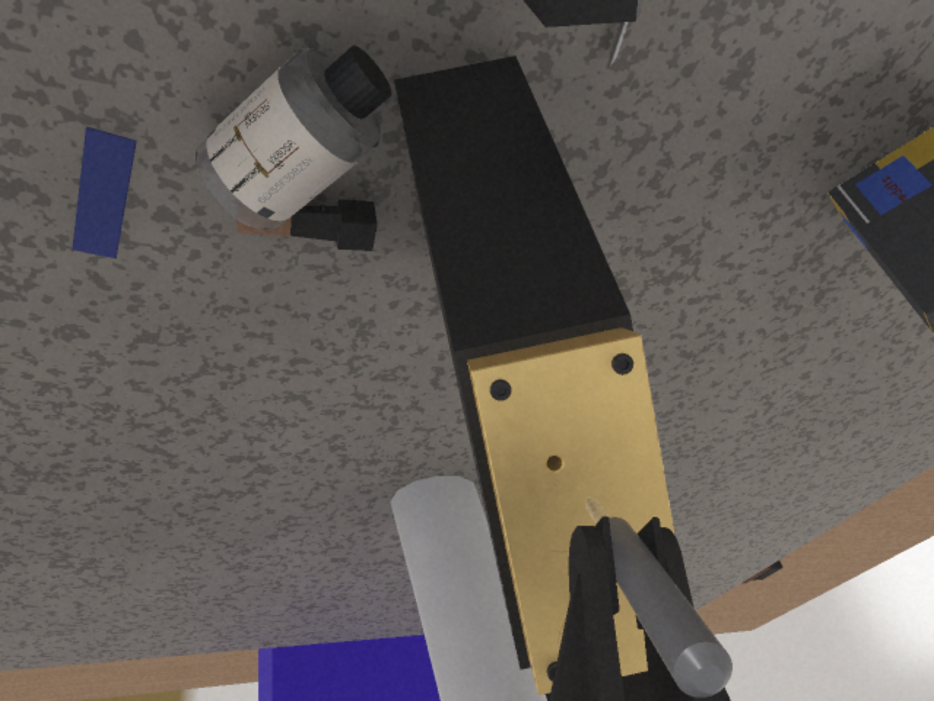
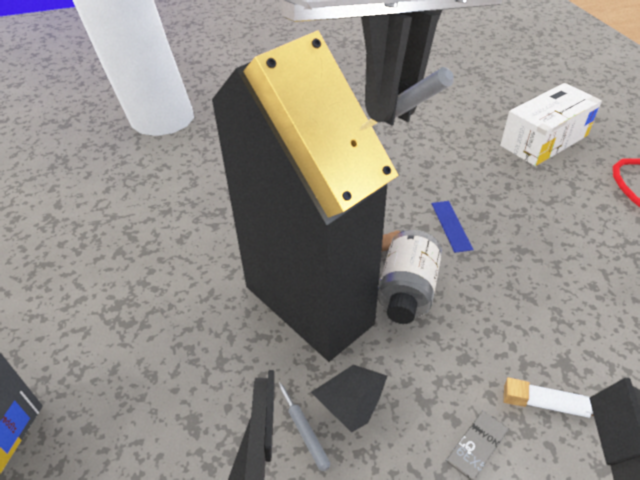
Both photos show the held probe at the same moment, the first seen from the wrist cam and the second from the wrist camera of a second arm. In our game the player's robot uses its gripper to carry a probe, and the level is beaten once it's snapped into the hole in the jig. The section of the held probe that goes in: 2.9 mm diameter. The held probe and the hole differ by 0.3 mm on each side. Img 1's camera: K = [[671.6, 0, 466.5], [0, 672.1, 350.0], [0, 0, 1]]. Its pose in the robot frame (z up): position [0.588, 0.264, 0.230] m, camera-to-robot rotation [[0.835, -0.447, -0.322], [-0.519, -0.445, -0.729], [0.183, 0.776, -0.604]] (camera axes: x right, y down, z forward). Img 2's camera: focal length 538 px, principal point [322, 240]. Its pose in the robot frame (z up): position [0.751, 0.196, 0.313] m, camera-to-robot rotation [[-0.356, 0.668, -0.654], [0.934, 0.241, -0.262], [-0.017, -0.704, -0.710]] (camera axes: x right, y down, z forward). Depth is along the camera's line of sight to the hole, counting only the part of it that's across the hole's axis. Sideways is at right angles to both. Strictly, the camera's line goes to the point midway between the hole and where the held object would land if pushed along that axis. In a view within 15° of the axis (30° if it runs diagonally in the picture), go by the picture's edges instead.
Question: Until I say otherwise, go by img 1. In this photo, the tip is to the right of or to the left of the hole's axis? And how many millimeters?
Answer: Right, 4.4 mm

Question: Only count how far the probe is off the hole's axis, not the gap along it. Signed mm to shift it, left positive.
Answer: 4.4 mm

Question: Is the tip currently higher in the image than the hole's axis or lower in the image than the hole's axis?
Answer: Lower

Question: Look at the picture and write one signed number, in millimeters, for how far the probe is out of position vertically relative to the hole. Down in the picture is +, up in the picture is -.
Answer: +3.2 mm

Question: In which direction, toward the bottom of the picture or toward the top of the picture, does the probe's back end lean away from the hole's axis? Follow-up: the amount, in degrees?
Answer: 0 degrees
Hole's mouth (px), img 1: [554, 463]
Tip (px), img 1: [587, 497]
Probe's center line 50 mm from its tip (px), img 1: [674, 627]
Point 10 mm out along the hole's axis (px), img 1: [563, 478]
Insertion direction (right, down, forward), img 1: [-0.06, -0.14, 0.99]
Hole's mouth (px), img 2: [354, 143]
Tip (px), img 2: [359, 130]
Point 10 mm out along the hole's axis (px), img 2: [365, 136]
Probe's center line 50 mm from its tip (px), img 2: [429, 87]
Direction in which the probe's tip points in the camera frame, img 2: [-0.47, 0.15, 0.87]
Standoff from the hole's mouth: 13.1 mm
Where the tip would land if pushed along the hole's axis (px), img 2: [344, 139]
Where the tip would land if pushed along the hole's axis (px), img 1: [573, 477]
